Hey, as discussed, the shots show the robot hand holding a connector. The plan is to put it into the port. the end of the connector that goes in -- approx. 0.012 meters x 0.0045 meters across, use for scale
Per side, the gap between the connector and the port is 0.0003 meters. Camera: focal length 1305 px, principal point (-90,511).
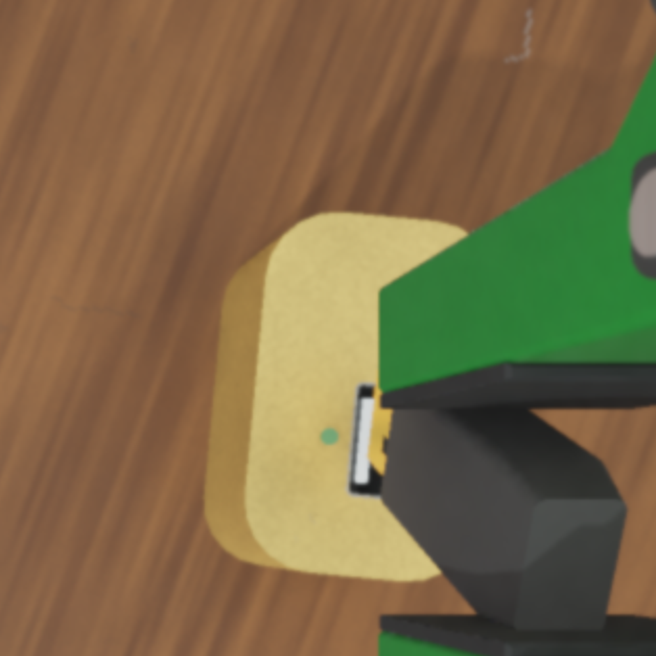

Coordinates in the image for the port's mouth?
(375,441)

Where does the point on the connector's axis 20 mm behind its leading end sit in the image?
(458,466)

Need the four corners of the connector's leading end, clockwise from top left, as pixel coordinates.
(378,353), (421,353), (406,459), (365,458)

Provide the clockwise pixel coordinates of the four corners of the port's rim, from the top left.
(358,384), (402,388), (391,497), (348,493)

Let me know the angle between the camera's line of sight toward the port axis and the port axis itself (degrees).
20

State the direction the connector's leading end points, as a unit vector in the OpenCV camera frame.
[0.04, -0.36, 0.93]

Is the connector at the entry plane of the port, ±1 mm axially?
no

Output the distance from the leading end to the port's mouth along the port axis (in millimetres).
6.2

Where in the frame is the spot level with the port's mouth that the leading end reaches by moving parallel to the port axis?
(373,411)

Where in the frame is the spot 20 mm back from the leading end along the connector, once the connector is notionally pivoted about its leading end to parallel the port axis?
(472,389)

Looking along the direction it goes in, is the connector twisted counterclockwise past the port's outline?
Yes.

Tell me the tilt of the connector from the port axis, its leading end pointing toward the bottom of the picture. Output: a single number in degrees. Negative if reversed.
-20

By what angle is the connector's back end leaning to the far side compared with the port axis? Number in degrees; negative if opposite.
-6
